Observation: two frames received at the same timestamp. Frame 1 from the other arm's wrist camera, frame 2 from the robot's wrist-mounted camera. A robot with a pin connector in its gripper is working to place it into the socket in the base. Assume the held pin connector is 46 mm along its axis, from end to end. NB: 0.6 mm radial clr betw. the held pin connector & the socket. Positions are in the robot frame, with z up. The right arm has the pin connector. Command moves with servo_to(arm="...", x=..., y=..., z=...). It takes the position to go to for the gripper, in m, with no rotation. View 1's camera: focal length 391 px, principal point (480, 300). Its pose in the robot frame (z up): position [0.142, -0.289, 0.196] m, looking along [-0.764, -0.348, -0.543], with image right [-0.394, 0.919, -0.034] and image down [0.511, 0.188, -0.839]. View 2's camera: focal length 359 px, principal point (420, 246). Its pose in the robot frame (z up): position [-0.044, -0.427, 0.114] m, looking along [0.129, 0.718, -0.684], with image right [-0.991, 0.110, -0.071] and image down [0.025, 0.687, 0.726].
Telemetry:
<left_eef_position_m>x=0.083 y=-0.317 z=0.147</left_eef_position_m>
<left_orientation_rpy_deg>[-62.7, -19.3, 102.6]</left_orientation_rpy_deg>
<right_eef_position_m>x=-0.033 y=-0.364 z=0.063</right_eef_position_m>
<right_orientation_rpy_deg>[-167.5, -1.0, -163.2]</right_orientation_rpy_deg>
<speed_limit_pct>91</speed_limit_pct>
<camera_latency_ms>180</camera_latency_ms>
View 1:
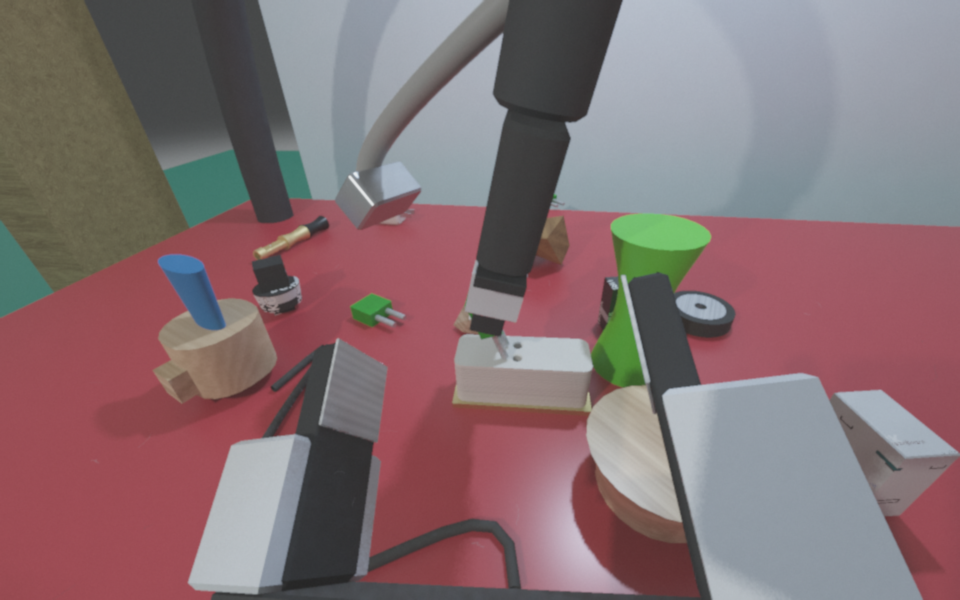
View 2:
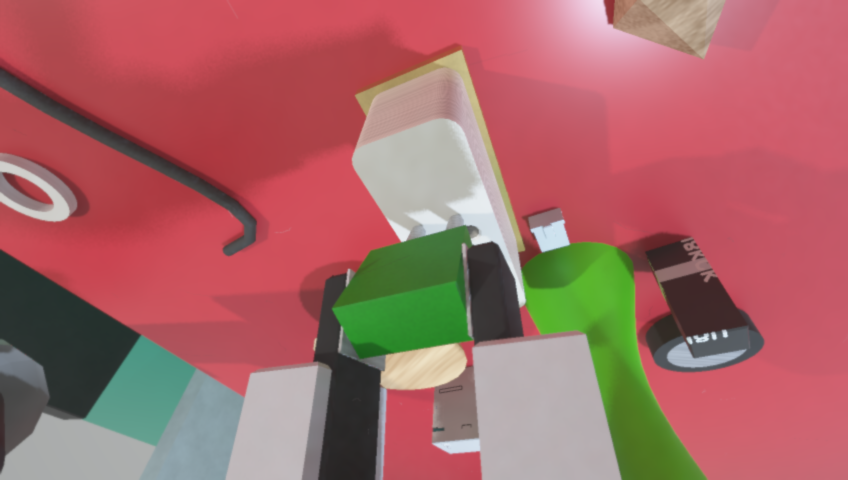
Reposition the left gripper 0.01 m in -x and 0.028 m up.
servo_to(arm="left", x=0.073, y=-0.317, z=0.175)
